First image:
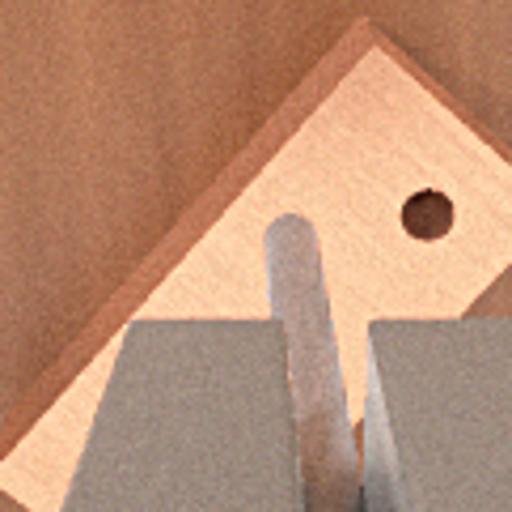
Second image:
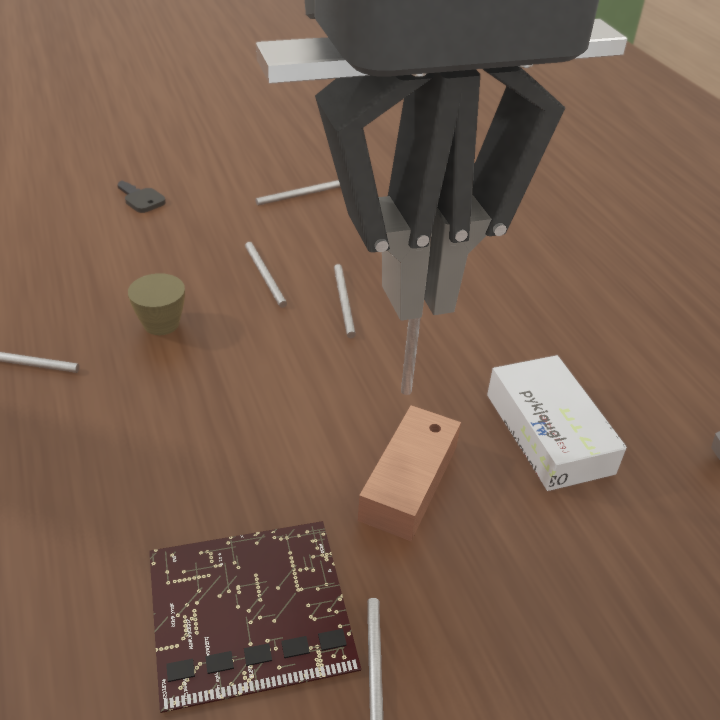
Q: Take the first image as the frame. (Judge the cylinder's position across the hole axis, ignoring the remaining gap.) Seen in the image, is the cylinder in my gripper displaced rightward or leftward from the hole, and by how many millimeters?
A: Leftward, 12.6 mm
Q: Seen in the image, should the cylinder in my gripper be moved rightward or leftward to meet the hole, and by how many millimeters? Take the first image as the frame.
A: Rightward, 12.6 mm
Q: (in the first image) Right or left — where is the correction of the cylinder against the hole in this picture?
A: Right
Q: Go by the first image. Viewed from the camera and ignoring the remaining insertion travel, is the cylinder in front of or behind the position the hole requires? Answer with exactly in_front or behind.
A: in_front
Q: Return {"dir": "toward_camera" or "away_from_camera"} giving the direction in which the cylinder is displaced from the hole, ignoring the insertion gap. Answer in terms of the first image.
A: {"dir": "toward_camera"}
